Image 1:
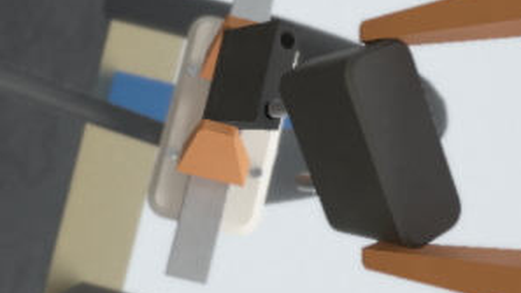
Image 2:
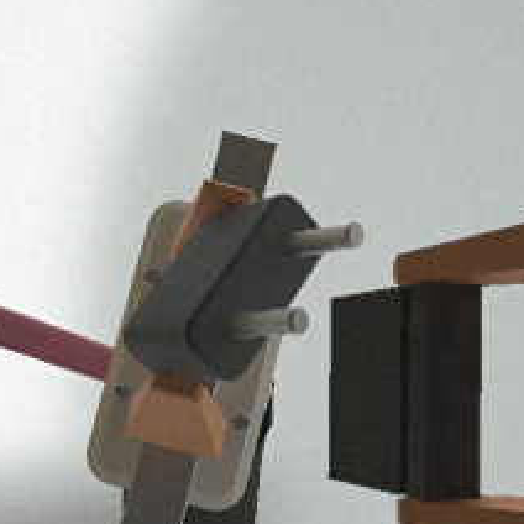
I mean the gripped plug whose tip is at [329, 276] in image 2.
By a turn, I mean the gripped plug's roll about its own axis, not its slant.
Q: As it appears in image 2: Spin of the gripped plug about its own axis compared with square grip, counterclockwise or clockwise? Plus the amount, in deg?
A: 22° clockwise
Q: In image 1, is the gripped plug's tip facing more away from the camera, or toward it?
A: away
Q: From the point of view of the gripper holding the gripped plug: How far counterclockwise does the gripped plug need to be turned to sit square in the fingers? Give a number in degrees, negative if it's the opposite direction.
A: -22
